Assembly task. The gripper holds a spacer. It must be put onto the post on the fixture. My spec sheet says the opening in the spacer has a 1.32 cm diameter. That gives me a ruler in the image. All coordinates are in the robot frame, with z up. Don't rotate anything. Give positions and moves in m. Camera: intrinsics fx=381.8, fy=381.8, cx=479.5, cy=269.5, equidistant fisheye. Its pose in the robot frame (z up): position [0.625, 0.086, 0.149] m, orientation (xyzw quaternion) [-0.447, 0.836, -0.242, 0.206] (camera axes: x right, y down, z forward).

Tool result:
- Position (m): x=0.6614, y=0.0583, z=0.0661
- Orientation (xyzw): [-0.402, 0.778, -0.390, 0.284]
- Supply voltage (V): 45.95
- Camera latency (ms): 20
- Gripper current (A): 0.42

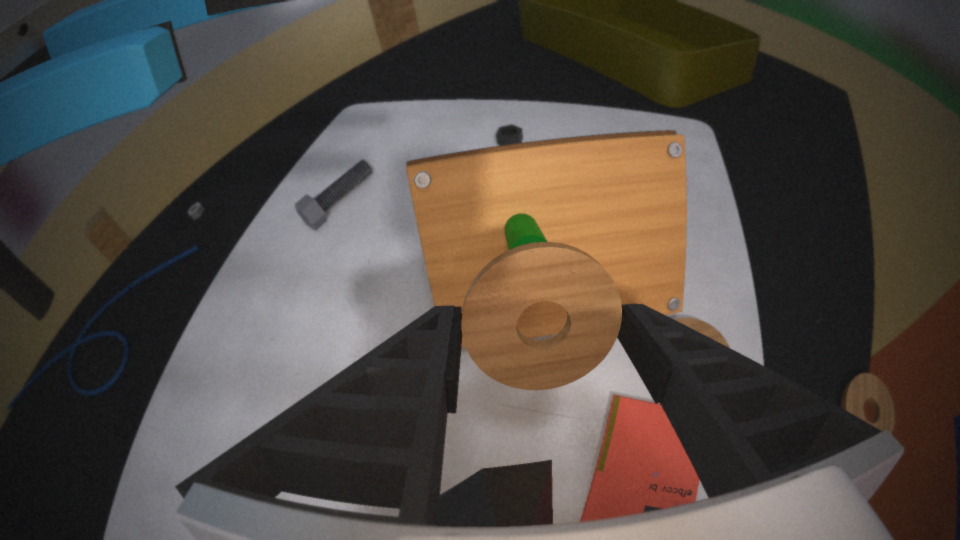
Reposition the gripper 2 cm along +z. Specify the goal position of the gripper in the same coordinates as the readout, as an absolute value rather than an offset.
x=0.6614, y=0.0583, z=0.0861
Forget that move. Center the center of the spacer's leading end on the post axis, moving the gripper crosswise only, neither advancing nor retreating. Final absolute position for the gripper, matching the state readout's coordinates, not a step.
x=0.6650, y=0.0552, z=0.0734
